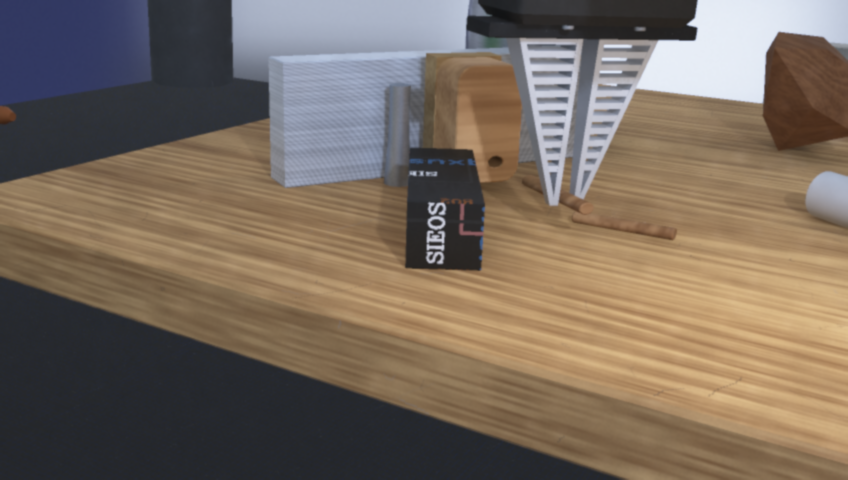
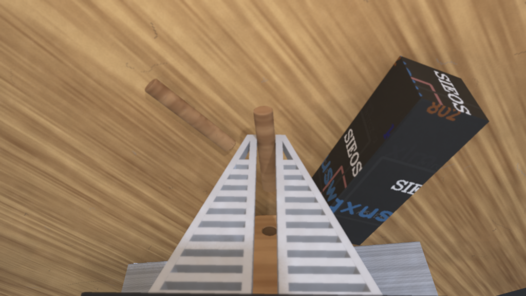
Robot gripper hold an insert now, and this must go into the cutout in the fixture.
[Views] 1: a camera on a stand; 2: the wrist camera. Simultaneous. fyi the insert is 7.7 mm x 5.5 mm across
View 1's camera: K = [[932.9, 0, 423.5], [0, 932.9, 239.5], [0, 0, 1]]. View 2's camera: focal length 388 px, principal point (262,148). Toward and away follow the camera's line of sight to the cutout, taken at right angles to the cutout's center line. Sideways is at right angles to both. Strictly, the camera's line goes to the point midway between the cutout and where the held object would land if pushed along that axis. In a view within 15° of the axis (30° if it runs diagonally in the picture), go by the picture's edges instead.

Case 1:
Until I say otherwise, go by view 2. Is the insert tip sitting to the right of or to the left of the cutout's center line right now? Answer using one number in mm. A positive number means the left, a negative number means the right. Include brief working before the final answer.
Tip at (270,188), cutout at (269,230)
Gap along the axis ≈ 35.8 mm
Pushed straight in, it lands at (269,230)
Its miss has a component of 0.1 px to the right
Scale that way ≈ 1.85 px/mm
Offset = 0.1 / 1.85 = 0.1 mm
Answer: -0.1
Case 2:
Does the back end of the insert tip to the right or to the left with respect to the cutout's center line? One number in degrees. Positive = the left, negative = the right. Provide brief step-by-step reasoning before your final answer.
Tip at (270,188)
30 mm back along its center line: (266,142)
If it were straight, that would be at (271,142)
The difference has a component of 5.5 px to the left
At about 2.37 px/mm, that's 5.5 / 2.37 = 2.3 mm
Its back end leans asin(2.3 / 30) = 4° that way, so its tip points to the right
Answer: 4
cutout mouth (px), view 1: (495,162)
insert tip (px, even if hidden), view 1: (528,180)
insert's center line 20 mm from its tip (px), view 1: (551,191)
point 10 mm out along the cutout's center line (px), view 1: (504,166)
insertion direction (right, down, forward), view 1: [-0.37, -0.31, 0.88]
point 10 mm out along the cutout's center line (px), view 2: (269,219)
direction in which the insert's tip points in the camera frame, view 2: [0.08, 0.71, 0.70]
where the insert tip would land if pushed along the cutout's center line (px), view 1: (495,162)
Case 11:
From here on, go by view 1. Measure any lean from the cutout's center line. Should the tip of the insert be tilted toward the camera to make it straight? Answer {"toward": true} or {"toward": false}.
{"toward": false}
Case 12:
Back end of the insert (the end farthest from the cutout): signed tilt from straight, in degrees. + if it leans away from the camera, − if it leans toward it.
4°
